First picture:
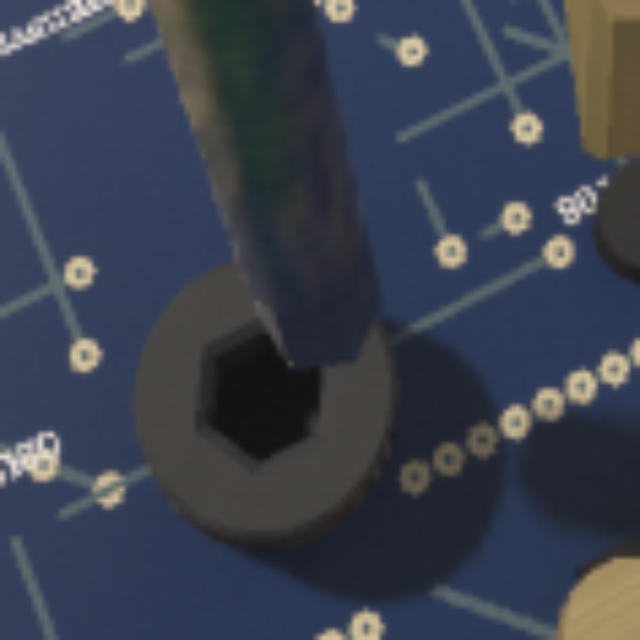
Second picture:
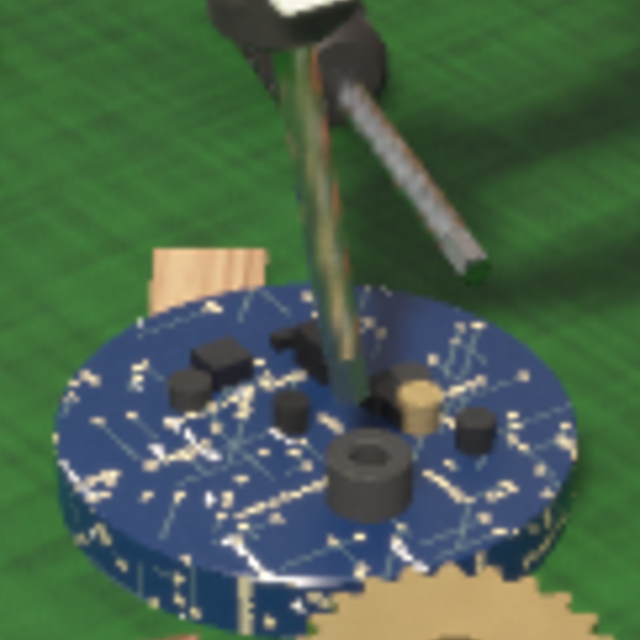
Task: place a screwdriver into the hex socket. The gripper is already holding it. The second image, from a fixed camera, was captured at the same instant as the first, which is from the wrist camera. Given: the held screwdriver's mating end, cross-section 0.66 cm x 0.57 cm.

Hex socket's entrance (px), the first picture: (266, 392)
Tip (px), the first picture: (322, 312)
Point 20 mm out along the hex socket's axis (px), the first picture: (257, 342)
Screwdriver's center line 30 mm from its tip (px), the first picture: (262, 102)
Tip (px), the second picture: (350, 395)
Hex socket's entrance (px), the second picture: (369, 452)
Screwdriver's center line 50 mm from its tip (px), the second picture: (309, 144)
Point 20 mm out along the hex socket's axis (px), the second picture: (372, 349)
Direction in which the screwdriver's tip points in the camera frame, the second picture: [0.14, 0.63, 0.76]
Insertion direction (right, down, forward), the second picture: [-0.01, 0.72, 0.69]
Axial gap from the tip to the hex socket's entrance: 9 mm
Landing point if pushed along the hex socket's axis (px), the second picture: (349, 443)
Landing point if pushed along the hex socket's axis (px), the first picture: (322, 337)

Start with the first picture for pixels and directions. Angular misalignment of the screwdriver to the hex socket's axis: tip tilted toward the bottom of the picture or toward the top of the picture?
Down

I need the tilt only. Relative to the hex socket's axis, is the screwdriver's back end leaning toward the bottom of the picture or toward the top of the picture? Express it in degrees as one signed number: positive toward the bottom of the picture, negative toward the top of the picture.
-9

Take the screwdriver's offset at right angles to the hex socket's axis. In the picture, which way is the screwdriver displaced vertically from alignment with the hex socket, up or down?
Up

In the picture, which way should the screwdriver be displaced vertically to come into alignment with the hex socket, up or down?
Down

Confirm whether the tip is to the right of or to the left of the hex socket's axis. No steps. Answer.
Right

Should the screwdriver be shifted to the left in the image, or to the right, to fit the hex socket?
It should be shifted to the left.

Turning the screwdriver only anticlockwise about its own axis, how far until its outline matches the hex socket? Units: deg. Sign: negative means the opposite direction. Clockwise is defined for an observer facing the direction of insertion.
22

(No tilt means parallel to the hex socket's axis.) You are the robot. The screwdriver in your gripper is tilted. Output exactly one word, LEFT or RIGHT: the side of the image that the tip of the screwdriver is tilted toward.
RIGHT

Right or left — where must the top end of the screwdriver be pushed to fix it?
It must be pushed to the right.

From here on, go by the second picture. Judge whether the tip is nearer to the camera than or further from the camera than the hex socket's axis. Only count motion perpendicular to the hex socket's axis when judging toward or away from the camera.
Further

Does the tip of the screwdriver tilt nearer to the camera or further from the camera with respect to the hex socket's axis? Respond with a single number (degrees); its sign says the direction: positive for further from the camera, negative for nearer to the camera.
7
